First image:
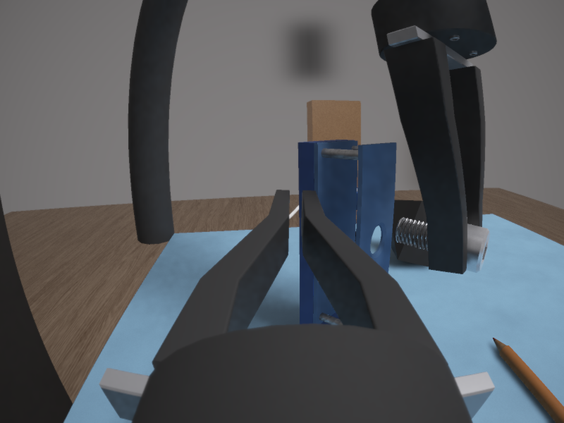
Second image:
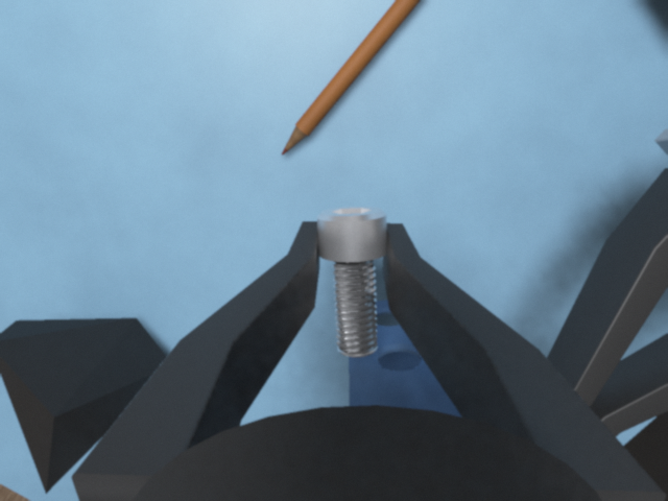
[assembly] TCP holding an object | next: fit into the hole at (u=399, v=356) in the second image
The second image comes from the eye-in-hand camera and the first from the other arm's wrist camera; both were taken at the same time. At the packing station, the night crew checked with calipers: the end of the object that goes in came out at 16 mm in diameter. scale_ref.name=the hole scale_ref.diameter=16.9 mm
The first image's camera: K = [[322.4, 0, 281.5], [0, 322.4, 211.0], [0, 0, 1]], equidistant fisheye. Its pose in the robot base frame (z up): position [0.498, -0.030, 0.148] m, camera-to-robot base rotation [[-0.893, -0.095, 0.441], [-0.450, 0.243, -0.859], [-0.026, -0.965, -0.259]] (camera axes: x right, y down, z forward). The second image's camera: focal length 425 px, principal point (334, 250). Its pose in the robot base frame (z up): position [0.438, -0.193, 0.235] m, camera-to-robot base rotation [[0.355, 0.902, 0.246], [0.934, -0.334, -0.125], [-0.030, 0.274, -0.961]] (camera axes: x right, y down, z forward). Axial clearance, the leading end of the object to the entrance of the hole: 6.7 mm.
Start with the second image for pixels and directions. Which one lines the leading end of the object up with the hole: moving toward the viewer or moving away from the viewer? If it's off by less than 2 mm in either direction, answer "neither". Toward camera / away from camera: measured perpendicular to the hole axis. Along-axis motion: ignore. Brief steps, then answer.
The second image: tip at (357, 348), hole at (399, 356)
The first image: tip at (400, 229), hole at (378, 240)
Let g be the gap along the axis, d the offset away from the second image's camera, and s the offset to the right in the second image
s ≈ -15.9 mm
In the second image it looks 3.5 mm out along the axis: 0.86 g + 0.5 d + 0.03 s = 3.5
In the first image it looks -9.0 mm across the axis (down is positive): 0.94 d + 0.34 s = -9.0
Solving: g = 6.8 mm, d = -3.8 mm
Answer: Away

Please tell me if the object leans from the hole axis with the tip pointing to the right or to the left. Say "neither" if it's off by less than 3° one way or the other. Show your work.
Tip at (357, 348)
50 mm back along its center line: (351, 220)
If it were straight, that would be at (345, 221)
The difference has a component of 5.7 px to the right
At about 2.82 px/mm, that's 5.7 / 2.82 = 2.0 mm
Its rear end leans asin(2.0 / 50) = 2° that way, so its tip points to the left
Answer: neither

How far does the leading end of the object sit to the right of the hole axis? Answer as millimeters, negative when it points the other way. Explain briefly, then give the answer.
Tip at (357, 348), hole at (399, 356)
Gap along the axis ≈ 6.7 mm
Pushed straight in, it lands at (358, 363)
Its miss has a component of 40.8 px to the left
Scale that way ≈ 2.56 px/mm
Offset = 40.8 / 2.56 = 15.9 mm
Answer: -15.9
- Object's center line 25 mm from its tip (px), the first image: (438, 239)
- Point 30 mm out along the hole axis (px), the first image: (427, 251)
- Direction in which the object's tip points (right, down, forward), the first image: [-0.71, -0.20, 0.67]
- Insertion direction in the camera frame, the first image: [-0.74, -0.16, 0.65]
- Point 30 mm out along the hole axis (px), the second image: (394, 285)
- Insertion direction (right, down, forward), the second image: [0.10, 0.96, 0.27]
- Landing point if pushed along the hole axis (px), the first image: (390, 227)

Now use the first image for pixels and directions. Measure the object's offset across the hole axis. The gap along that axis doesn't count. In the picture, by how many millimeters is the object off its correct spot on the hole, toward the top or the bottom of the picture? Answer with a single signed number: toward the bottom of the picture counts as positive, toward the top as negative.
-8.6 mm

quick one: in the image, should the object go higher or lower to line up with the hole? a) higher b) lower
b
